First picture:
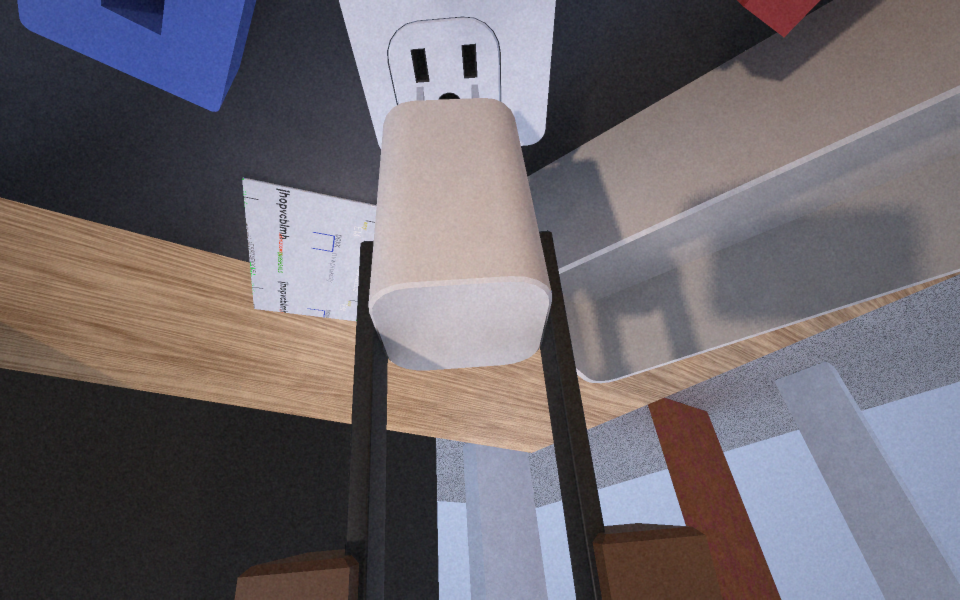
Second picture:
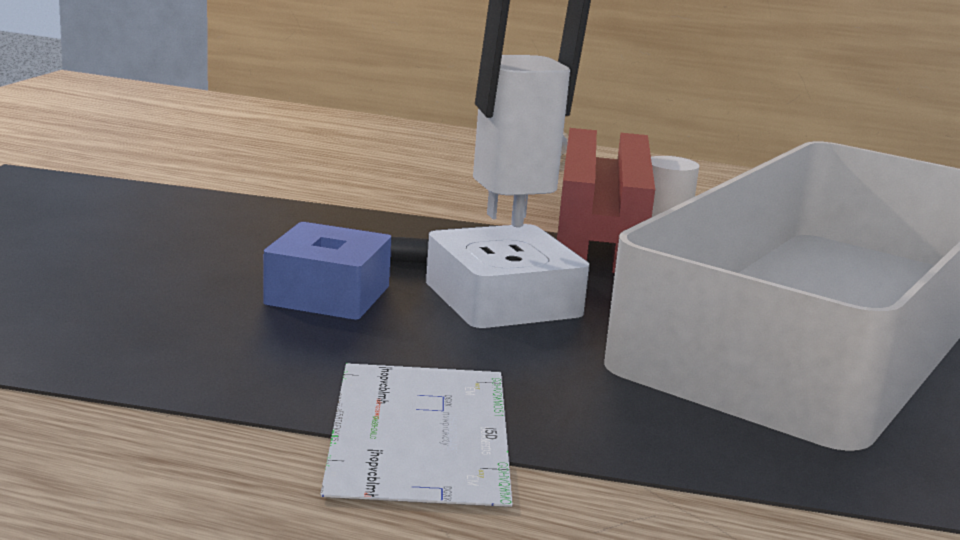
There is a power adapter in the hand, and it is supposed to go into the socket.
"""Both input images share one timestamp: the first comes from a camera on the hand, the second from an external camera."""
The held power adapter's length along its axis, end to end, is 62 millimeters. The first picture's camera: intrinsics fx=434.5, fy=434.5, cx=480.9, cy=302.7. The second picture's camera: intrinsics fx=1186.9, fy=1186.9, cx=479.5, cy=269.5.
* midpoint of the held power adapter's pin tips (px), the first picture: [449, 117]
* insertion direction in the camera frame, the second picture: [-0.07, 0.93, 0.35]
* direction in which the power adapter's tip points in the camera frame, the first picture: [-0.08, -0.82, 0.56]
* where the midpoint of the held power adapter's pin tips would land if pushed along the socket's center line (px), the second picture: [508, 254]
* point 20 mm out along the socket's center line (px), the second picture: [511, 205]
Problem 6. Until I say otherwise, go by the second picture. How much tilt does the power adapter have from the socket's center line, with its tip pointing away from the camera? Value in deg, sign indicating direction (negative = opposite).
1
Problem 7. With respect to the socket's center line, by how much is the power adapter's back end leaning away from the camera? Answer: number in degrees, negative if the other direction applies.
-1
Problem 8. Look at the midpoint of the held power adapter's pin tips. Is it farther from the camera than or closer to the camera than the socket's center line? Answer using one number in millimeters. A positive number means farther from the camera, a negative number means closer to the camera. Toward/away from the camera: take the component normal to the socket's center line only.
-1.0
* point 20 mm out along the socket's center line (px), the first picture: [450, 127]
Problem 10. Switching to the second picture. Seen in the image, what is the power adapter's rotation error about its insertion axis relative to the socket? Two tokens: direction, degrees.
clockwise 3
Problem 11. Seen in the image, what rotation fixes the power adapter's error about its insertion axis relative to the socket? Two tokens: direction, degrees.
anticlockwise 3
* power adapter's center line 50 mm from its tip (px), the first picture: [459, 274]
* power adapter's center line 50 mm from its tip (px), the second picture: [522, 95]
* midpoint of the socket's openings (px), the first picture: [447, 83]
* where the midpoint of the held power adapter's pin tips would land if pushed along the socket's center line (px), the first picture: [447, 87]
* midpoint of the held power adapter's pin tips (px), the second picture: [511, 220]
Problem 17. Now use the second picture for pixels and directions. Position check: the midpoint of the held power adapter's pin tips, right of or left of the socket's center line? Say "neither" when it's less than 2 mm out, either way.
neither
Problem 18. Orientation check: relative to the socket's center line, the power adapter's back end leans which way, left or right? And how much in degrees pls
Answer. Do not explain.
0 degrees
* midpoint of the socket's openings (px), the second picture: [507, 253]
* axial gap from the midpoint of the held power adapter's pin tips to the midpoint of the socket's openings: 14.0 mm
